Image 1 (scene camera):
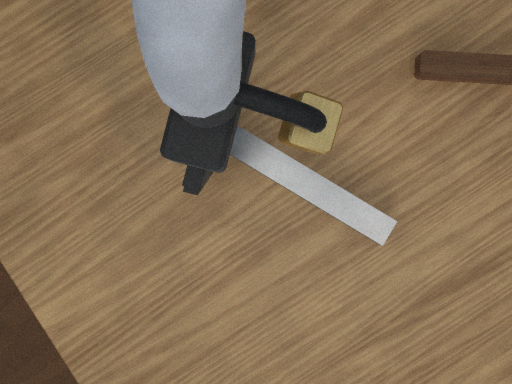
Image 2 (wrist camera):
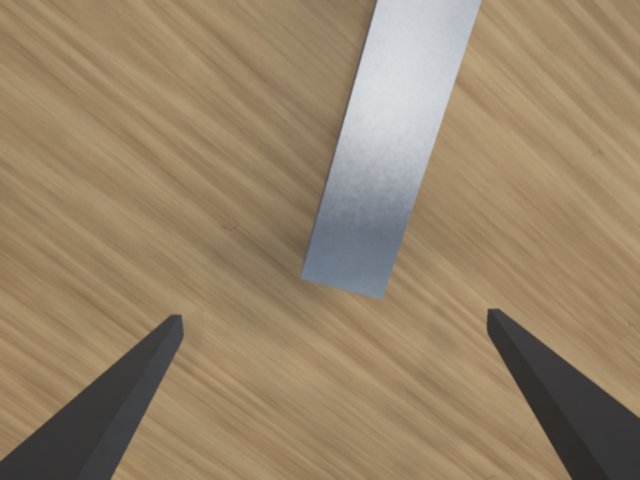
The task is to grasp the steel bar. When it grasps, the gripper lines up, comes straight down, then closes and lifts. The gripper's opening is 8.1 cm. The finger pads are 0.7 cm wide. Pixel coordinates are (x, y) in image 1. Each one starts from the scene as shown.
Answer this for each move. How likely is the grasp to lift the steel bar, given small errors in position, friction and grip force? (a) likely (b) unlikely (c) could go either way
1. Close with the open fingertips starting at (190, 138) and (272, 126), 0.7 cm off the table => b
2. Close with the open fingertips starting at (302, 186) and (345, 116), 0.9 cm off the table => b
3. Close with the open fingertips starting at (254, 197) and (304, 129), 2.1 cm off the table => b
